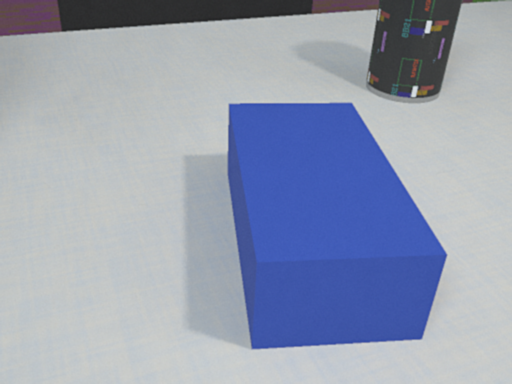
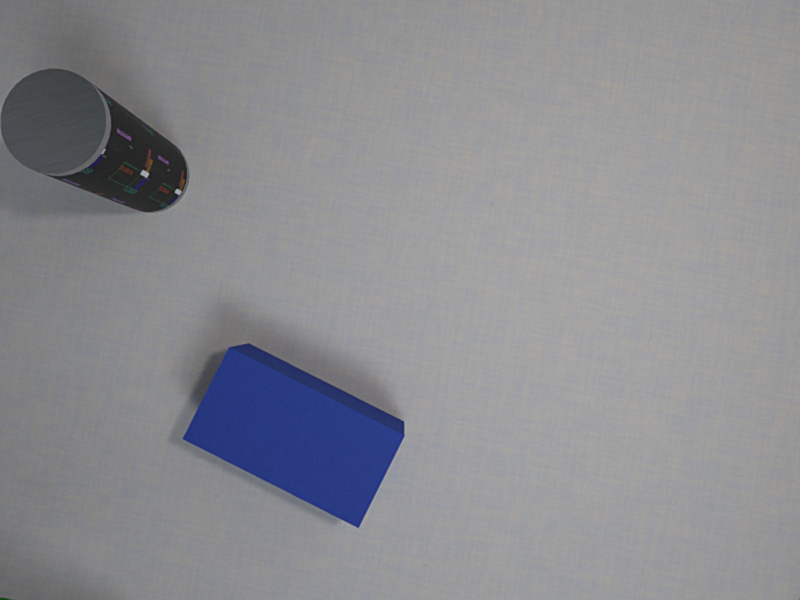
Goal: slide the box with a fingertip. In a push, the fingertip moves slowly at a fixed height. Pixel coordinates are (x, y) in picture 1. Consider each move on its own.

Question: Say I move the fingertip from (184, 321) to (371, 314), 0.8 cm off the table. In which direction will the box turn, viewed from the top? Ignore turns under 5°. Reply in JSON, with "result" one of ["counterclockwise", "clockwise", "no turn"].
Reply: {"result": "counterclockwise"}

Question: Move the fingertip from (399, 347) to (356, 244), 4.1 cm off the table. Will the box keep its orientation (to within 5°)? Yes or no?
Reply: Yes
